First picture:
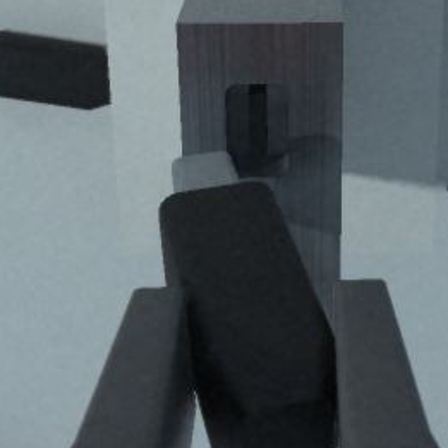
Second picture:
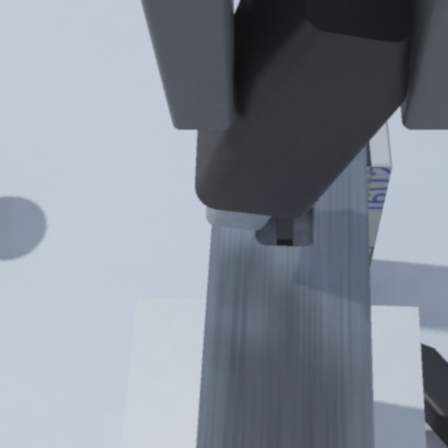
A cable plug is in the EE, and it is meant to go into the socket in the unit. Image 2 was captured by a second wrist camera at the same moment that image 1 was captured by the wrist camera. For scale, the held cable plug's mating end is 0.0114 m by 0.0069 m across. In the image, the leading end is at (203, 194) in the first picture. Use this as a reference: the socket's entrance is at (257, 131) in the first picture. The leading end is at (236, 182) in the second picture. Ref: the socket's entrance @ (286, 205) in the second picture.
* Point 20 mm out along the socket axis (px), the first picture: (252, 190)
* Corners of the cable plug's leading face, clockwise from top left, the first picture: (170, 157), (229, 148), (234, 228), (177, 237)
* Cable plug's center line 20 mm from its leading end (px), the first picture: (239, 299)
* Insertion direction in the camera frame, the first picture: [0.00, -0.43, 0.90]
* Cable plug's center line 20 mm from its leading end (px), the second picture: (282, 106)
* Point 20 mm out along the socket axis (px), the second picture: (292, 102)
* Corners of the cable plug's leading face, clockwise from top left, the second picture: (208, 134), (266, 141), (263, 232), (204, 225)
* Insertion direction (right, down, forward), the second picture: [0.00, 0.49, 0.87]
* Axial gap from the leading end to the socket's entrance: 10.4 mm
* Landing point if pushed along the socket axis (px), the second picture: (237, 231)
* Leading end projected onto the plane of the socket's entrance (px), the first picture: (208, 163)

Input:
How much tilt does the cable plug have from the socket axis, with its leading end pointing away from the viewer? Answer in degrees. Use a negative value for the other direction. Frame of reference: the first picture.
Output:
-11

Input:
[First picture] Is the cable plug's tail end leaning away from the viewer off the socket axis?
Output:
Yes

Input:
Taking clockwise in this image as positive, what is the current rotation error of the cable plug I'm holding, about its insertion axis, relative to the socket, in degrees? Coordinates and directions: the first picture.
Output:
-2°

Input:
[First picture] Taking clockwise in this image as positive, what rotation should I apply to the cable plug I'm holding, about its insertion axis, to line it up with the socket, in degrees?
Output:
+2°

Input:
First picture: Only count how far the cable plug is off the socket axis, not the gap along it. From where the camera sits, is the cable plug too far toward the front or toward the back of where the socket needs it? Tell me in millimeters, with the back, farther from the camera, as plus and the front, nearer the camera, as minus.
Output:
+5.0 mm

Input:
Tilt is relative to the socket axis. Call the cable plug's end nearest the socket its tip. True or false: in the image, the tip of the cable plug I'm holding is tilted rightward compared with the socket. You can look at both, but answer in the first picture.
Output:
False

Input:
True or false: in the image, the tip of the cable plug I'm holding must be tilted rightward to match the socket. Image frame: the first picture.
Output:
True
